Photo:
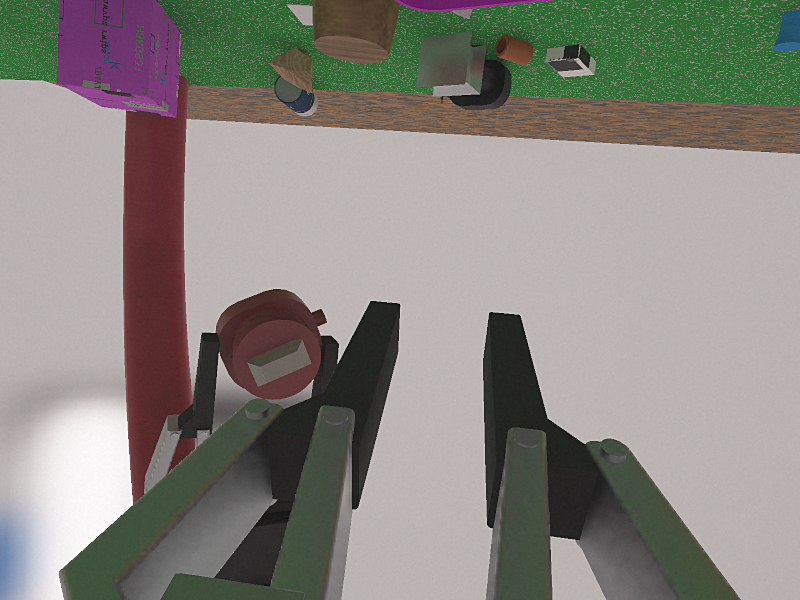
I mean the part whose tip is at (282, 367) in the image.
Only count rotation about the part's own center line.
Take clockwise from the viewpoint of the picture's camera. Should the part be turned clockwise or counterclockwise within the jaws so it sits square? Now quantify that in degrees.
clockwise, 26.4°
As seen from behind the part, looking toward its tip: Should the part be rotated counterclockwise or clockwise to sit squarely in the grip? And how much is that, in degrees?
counterclockwise, 26.4°
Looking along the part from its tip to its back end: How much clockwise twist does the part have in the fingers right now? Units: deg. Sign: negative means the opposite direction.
-26.4
